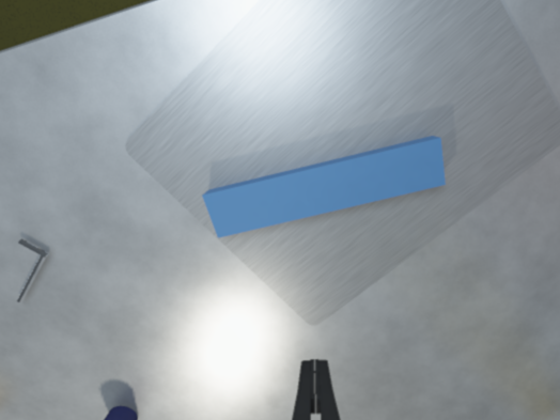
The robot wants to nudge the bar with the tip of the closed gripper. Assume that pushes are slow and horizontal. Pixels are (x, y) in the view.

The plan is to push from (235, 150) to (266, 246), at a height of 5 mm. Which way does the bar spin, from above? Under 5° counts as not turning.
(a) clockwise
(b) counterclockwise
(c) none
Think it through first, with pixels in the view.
In the view, it goes mostly down.
The center of mass is at (324, 187).
The push's line passes left of the center of mass.
Pushing down, left of the center of mass, turns it counterclockwise.
Answer: b
